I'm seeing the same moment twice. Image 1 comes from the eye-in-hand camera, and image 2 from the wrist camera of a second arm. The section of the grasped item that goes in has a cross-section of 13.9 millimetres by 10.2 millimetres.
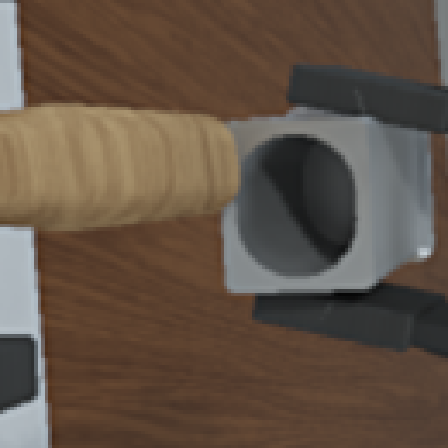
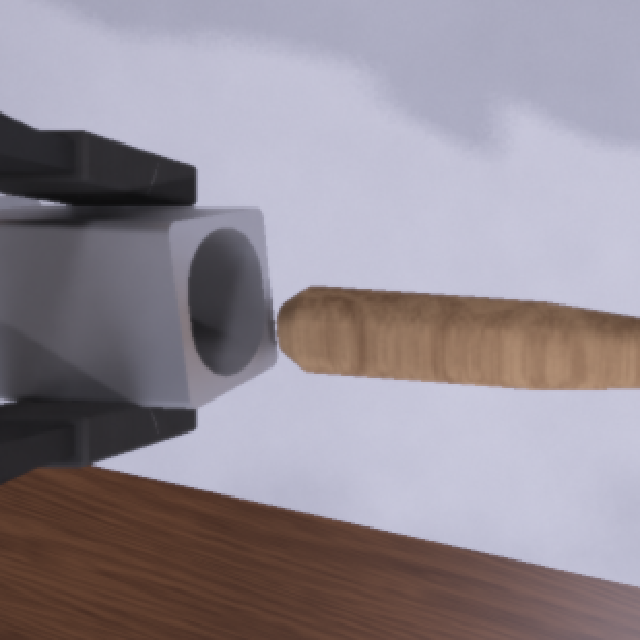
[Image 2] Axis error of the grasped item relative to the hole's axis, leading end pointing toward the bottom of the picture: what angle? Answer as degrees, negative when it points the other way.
-2.4
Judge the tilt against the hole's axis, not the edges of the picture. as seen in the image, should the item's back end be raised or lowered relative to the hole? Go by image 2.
it should be raised.
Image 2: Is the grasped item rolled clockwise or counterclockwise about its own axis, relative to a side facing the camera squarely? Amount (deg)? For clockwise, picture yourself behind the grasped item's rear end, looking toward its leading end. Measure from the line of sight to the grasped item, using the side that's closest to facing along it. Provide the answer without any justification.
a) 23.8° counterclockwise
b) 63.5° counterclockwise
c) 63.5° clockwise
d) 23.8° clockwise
a
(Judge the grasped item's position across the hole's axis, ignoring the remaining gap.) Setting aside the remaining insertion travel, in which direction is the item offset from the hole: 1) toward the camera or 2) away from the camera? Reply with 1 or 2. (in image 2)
2
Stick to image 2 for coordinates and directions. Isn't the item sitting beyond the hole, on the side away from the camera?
Yes
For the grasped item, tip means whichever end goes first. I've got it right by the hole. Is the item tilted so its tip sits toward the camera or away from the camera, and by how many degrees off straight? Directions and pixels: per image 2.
Tip toward the camera, 3.3°
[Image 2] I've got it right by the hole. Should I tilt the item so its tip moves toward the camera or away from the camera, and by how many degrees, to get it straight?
Tip away from the camera, 3.3°
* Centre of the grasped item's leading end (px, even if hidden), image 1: (212, 164)
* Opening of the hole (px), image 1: (296, 206)
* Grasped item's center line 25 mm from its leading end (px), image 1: (130, 166)
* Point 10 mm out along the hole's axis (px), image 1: (275, 213)
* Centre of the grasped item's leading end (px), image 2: (286, 327)
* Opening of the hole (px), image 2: (229, 302)
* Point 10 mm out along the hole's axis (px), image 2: (296, 303)
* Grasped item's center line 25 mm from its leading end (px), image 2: (443, 339)
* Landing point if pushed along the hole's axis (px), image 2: (275, 327)
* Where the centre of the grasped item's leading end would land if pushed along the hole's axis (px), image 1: (217, 163)
